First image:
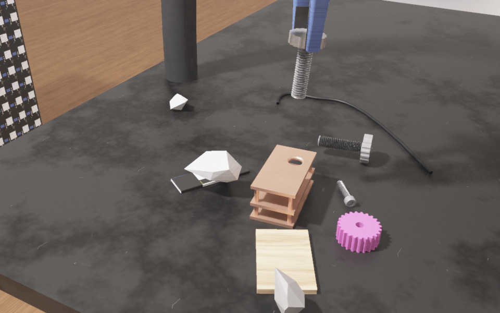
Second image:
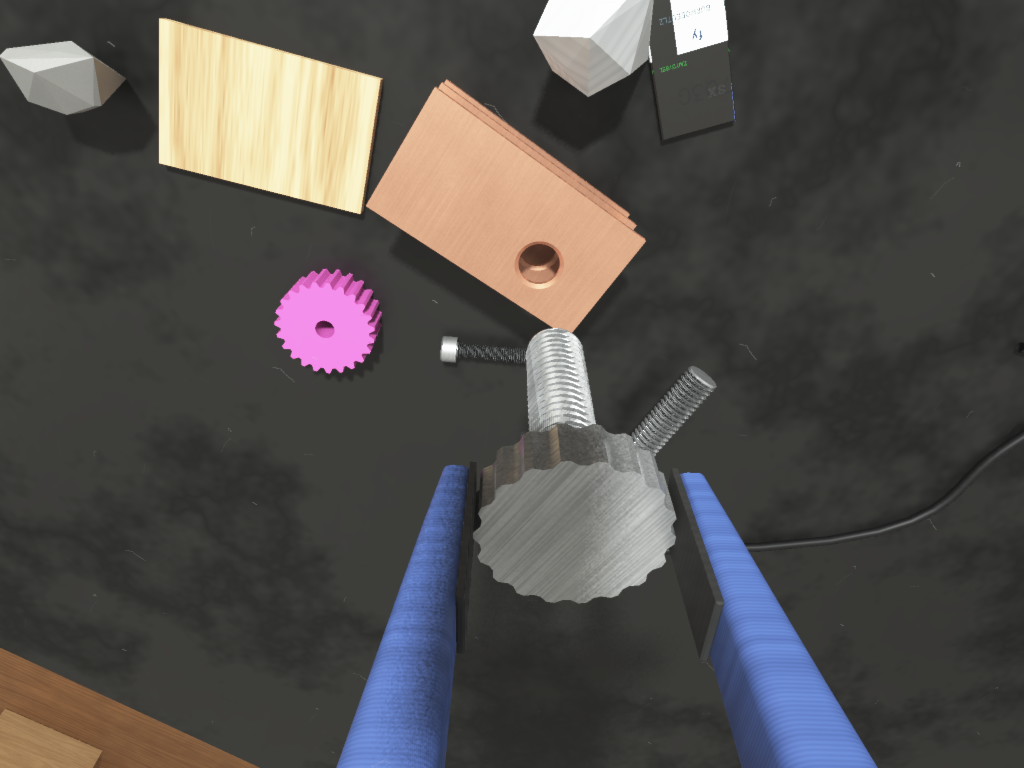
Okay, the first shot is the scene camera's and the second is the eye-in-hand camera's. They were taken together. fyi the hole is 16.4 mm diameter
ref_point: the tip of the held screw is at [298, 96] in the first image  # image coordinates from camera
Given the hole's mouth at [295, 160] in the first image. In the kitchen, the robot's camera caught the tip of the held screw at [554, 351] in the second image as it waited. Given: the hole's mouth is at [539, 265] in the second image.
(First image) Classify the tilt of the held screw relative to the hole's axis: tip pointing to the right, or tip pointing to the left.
left

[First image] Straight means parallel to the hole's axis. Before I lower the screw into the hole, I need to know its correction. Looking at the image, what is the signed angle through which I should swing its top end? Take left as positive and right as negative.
4°

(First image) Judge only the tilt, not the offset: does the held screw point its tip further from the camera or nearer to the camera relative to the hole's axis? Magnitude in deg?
nearer, 2°

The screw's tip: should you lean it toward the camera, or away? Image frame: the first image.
away
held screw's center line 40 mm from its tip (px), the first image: [303, 60]
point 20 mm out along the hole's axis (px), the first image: [296, 145]
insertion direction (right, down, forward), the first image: [-0.02, 0.85, 0.52]
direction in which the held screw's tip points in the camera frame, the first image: [-0.10, 0.87, 0.49]
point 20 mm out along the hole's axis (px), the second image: [540, 283]
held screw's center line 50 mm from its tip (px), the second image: [567, 472]
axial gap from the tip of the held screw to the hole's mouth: 81 mm
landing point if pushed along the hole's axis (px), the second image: [543, 260]
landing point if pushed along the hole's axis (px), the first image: [293, 160]
